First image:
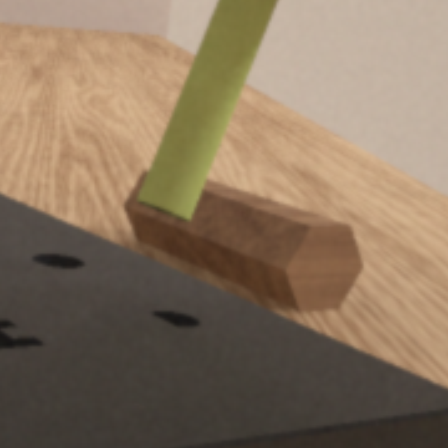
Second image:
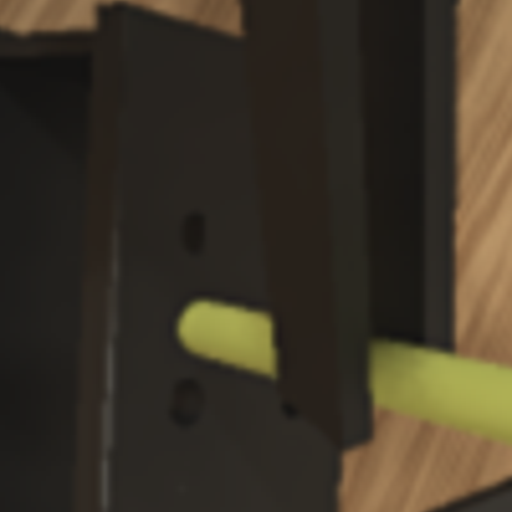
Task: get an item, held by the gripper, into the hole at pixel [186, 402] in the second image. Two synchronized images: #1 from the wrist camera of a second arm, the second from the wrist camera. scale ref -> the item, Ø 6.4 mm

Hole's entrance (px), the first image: (58, 260)
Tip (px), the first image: (162, 210)
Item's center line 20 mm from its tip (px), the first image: (225, 55)
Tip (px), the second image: (203, 328)
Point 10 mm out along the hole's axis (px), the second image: (242, 411)
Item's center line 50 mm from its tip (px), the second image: (423, 383)
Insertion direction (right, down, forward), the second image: [-0.81, -0.15, 0.56]
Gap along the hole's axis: 9 mm
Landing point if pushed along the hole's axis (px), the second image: (154, 323)
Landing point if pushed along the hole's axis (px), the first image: (154, 282)
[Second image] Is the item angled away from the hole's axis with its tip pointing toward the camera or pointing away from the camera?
Away
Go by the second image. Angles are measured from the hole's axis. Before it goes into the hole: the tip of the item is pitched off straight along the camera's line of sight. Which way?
Away from the lens
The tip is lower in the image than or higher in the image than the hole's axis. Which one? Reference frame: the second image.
Higher
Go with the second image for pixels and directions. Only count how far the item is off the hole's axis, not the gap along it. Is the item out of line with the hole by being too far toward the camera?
Yes
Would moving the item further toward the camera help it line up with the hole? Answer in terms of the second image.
No
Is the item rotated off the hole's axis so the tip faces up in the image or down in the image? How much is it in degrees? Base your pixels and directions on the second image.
Up, 4 deg
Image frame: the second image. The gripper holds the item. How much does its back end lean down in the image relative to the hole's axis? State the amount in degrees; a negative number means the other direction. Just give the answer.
4
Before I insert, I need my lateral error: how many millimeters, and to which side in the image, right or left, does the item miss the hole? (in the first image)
12 mm, right
